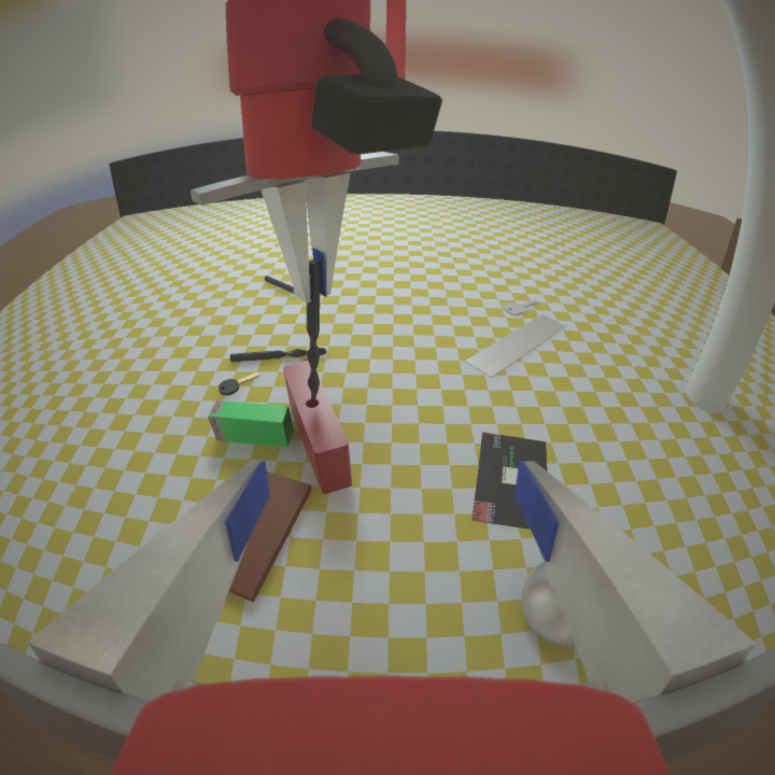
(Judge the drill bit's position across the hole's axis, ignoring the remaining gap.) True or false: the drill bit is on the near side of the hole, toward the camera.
True

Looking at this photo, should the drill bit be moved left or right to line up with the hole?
It should be moved left.

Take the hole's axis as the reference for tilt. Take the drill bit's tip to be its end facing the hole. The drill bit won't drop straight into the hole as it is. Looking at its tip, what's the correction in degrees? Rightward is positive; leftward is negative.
+6°

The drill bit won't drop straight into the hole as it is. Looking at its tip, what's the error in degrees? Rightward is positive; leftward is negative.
-6°

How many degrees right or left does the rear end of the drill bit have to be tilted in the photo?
6° left.

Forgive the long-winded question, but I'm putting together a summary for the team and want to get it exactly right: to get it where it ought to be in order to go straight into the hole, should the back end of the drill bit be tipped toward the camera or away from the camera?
Toward
